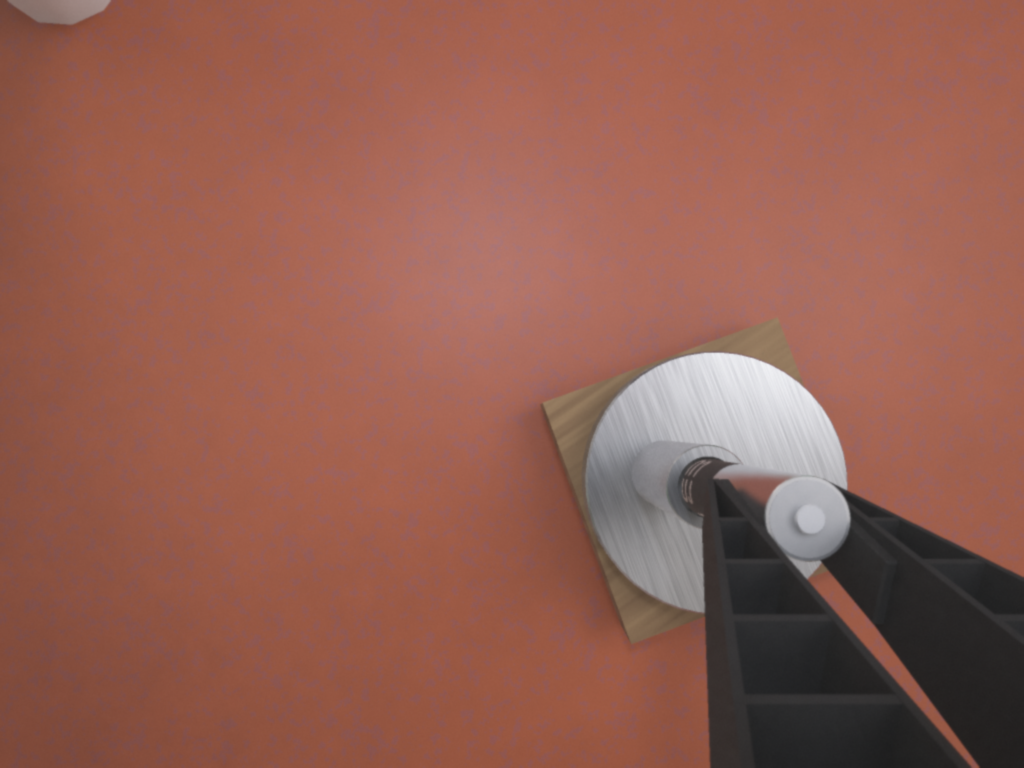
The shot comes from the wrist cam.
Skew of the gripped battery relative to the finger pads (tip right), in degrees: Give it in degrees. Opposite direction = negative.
0
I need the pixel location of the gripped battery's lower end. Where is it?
(710, 488)
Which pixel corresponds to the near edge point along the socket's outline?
(679, 477)
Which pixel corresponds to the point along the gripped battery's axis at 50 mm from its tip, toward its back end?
(778, 509)
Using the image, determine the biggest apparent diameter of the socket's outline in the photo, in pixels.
62 px
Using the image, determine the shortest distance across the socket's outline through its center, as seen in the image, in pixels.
61 px
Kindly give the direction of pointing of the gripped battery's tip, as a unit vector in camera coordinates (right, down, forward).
[0.00, 0.05, 1.00]
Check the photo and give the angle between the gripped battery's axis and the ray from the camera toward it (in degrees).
18 deg
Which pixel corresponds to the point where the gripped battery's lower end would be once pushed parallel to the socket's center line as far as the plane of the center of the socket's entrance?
(708, 487)
